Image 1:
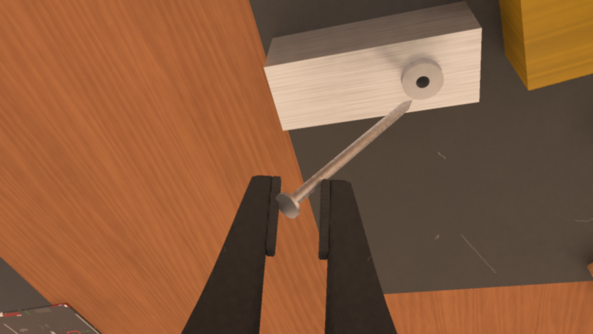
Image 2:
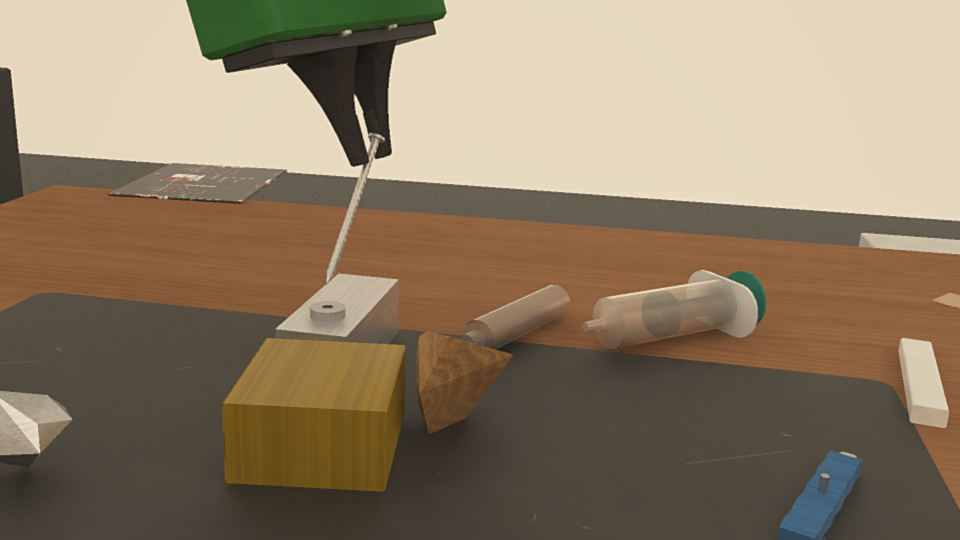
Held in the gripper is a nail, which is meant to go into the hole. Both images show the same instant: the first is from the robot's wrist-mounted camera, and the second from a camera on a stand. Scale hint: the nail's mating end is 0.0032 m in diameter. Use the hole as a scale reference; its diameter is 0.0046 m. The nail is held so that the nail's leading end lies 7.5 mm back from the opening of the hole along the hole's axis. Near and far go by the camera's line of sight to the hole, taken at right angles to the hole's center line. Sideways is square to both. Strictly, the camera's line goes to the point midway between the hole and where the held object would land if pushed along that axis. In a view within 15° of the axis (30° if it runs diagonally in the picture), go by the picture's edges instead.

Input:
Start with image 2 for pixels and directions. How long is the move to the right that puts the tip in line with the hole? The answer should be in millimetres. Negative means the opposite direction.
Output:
0.4

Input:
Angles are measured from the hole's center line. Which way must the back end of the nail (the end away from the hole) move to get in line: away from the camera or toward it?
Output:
Toward it

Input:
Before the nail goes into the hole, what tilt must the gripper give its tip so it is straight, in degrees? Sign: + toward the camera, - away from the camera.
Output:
-29°

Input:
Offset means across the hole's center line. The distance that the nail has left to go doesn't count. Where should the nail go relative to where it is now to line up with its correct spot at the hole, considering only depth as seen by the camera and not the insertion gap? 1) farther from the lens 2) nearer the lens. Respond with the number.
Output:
2

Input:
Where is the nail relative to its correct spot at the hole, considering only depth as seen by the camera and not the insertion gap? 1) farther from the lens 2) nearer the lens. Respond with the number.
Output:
1
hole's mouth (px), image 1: (422, 82)
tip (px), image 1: (411, 100)
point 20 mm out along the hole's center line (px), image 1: (431, 113)
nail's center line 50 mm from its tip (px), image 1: (324, 173)
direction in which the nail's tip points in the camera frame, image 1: [0.63, -0.49, 0.61]
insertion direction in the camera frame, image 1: [0.08, -0.64, 0.76]
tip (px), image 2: (326, 284)
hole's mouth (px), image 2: (327, 306)
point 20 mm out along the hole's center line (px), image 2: (327, 258)
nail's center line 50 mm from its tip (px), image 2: (364, 172)
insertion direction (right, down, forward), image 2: [-0.04, 0.95, 0.29]
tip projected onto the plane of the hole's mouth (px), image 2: (326, 302)
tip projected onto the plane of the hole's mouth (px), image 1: (409, 89)
